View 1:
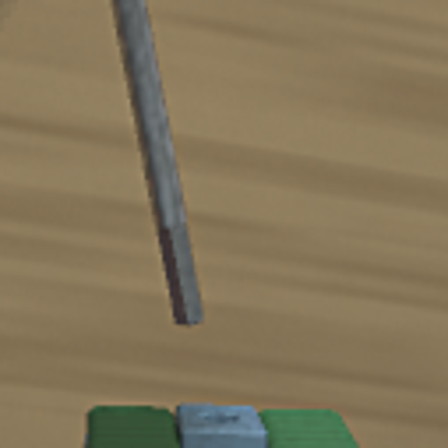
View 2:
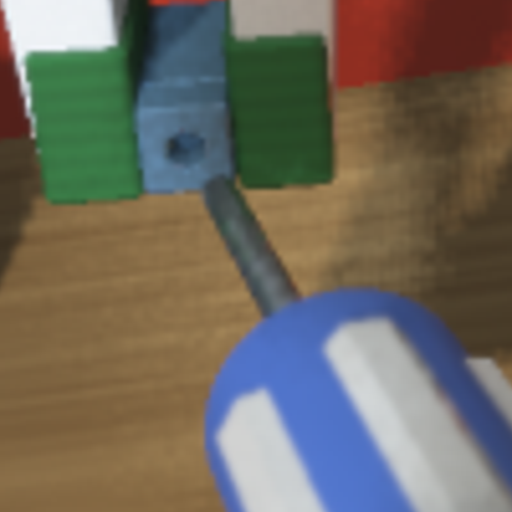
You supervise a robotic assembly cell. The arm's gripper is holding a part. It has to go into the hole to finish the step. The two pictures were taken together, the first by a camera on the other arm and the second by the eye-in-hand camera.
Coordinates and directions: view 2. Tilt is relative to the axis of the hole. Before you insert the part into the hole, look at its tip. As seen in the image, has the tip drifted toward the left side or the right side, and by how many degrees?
The left side, 11 degrees
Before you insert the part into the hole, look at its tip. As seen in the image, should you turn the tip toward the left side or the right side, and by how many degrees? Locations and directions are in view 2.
The right side, 11 degrees
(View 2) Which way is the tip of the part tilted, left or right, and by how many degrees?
Left, 11 degrees
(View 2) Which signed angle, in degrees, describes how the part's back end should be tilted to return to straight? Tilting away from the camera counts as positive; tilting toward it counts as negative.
+10°
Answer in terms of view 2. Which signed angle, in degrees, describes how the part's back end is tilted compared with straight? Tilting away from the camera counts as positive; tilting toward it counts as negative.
-10°
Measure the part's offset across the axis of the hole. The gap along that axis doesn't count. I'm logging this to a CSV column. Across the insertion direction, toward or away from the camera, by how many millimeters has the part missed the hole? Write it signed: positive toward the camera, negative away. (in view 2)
1.7
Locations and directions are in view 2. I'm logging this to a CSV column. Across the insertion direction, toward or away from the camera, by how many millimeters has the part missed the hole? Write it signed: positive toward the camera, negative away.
1.7
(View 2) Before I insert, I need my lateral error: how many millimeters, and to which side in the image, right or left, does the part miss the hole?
3.0 mm, right
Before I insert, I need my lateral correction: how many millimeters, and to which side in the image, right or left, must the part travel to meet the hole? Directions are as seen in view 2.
3.0 mm, left
